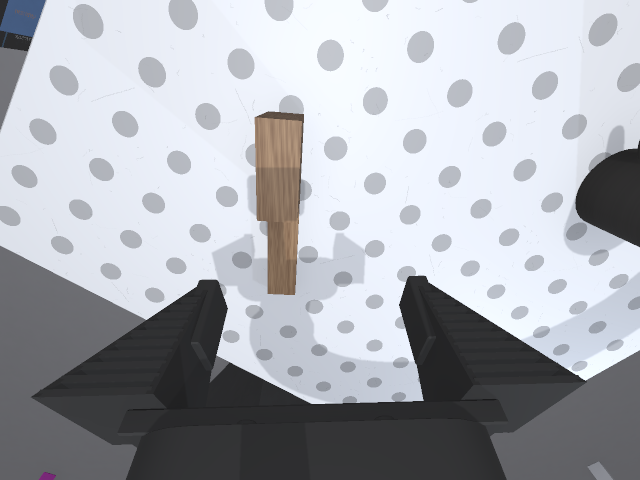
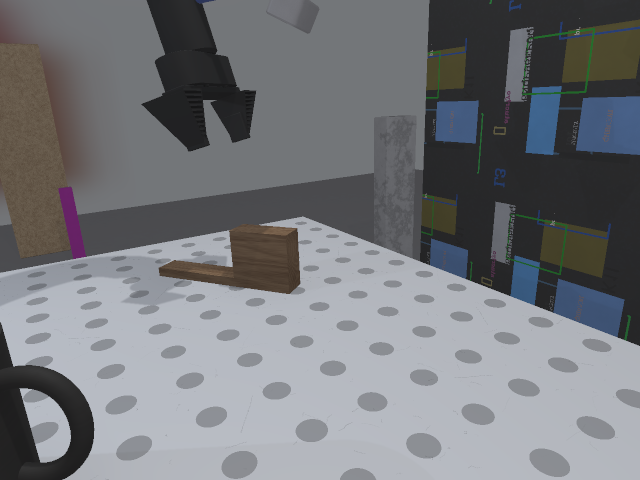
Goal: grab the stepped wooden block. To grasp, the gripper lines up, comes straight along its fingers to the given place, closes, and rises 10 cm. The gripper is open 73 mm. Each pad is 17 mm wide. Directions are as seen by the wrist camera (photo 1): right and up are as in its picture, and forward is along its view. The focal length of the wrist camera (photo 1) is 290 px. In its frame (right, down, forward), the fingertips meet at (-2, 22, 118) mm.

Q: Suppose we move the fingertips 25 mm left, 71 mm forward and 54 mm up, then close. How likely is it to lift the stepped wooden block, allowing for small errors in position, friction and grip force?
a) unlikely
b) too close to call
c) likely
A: b

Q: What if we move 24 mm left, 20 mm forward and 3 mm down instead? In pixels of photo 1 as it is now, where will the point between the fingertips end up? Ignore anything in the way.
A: (263, 292)

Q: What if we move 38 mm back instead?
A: (310, 318)

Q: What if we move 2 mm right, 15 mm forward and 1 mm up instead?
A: (319, 283)

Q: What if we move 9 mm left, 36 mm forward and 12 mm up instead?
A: (298, 258)
